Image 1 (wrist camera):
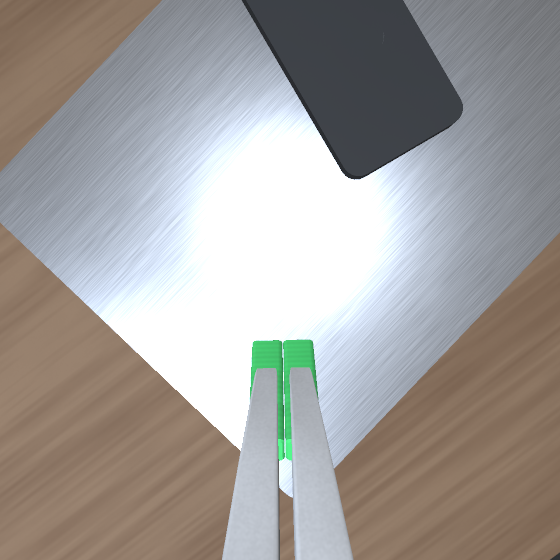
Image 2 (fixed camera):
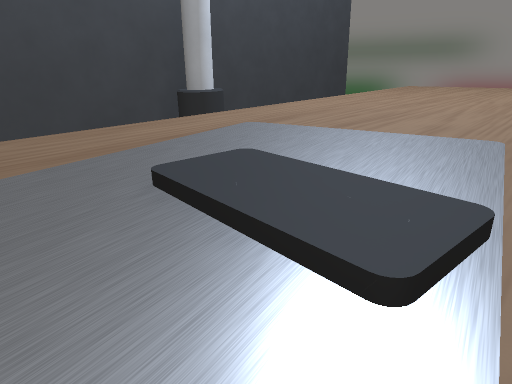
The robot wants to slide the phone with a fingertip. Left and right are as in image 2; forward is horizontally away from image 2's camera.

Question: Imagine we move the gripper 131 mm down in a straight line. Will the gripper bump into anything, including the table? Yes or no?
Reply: Yes
